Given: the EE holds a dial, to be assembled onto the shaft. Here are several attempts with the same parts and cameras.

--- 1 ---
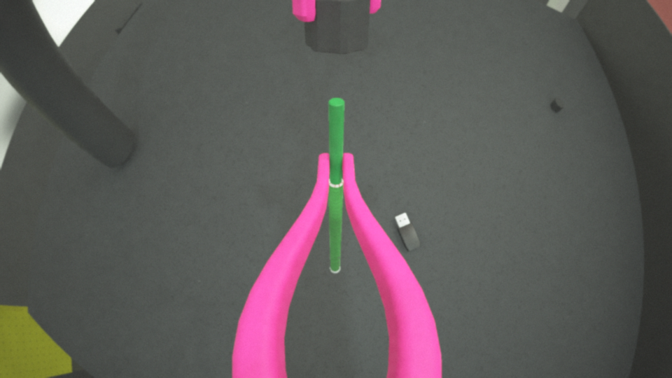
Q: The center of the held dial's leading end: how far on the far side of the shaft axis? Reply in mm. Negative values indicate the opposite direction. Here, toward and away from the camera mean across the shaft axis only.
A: 0.0

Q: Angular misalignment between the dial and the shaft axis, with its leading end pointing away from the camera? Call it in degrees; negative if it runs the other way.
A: 0

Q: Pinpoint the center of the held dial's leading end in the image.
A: (337, 43)

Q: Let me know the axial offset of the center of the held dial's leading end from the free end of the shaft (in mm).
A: 21.6

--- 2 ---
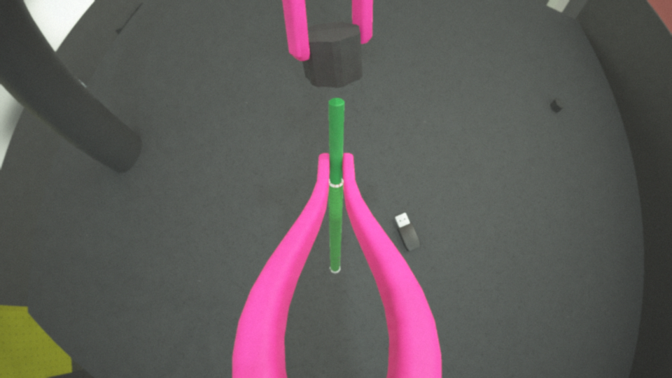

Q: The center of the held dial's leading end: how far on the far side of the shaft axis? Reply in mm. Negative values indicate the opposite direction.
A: 1.3

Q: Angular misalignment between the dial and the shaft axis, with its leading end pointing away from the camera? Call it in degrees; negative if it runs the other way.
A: 4

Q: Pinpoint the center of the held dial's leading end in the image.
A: (334, 73)

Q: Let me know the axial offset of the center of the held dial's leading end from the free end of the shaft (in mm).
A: 10.3

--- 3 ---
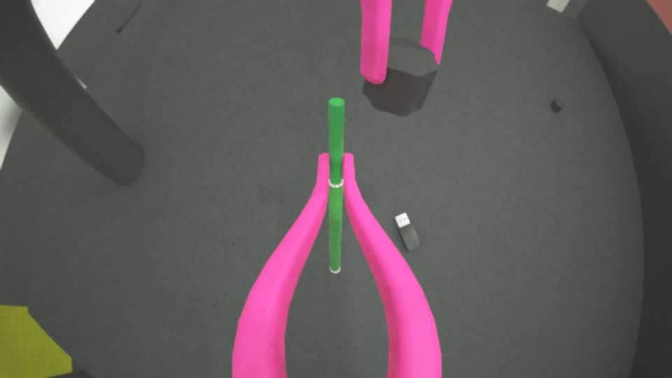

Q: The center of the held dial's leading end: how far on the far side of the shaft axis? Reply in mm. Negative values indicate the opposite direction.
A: -7.1

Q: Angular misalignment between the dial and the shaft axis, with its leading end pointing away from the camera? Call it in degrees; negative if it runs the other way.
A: 12

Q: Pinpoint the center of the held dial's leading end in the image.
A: (393, 94)

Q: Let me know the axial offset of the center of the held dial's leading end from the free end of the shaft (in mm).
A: 8.4

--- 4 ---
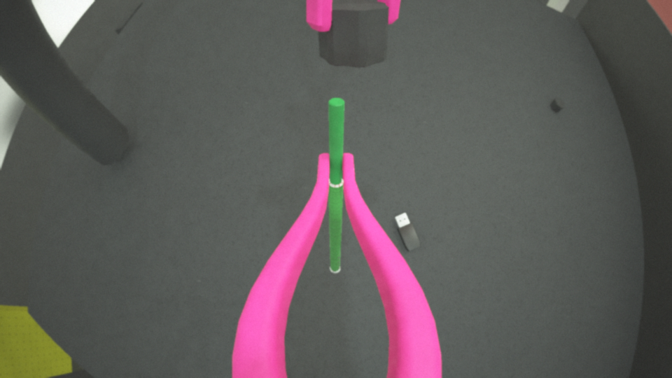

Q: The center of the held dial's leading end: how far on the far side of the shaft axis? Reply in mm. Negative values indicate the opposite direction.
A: -6.7

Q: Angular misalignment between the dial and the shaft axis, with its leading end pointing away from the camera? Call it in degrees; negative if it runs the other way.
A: 0

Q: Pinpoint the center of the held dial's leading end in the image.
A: (353, 55)

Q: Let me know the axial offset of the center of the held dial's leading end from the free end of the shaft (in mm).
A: 20.3

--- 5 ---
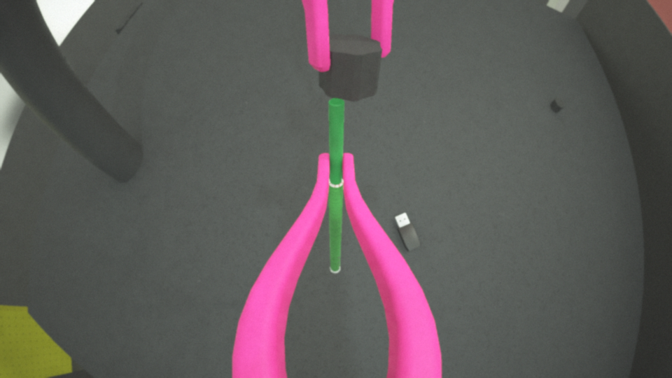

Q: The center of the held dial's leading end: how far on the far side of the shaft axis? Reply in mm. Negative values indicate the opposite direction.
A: -1.5

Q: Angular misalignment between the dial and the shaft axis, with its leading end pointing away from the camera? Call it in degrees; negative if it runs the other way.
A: 1

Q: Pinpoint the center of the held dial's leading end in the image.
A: (348, 86)

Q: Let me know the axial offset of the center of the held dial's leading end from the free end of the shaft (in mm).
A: 6.8

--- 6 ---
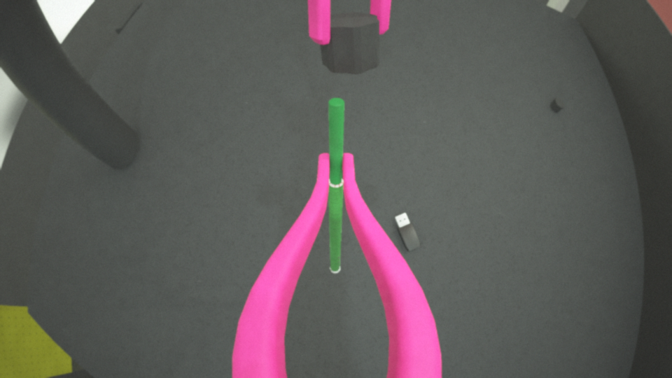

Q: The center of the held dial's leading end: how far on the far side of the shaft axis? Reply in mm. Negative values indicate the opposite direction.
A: 4.7

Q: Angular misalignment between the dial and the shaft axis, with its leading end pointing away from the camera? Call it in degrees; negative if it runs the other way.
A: 2

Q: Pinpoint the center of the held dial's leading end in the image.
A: (351, 62)

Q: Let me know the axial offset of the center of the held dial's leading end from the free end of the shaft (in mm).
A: 13.4

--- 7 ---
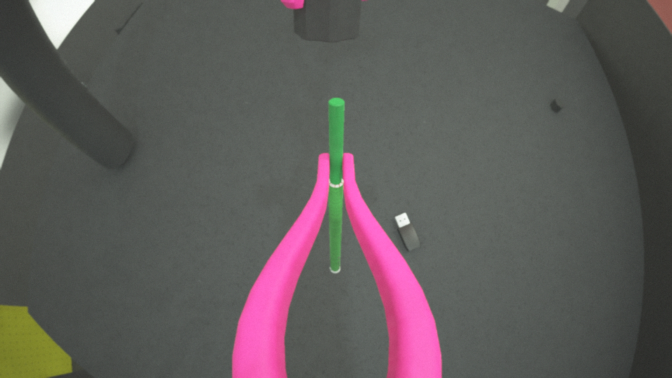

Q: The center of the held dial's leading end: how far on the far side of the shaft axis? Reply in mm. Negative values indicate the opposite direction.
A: -1.8

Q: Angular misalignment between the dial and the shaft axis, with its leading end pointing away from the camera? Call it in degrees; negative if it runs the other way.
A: 1

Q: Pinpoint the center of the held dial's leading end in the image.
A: (327, 32)

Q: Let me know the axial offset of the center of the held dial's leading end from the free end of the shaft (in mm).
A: 26.0

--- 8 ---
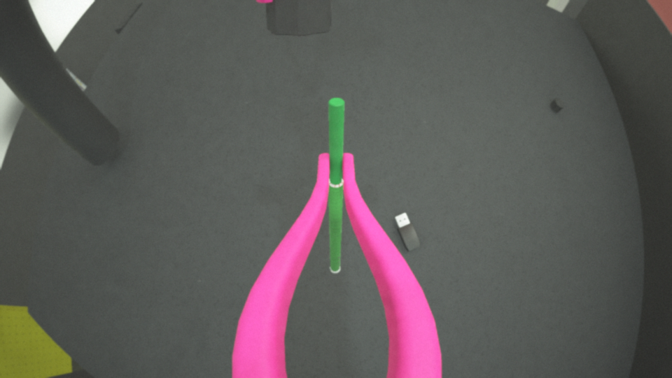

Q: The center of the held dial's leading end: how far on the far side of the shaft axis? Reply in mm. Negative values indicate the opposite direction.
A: -0.5

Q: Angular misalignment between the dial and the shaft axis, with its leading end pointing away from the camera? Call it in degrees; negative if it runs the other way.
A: -2

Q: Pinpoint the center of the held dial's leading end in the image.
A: (299, 28)

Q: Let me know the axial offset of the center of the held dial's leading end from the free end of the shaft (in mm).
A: 27.5
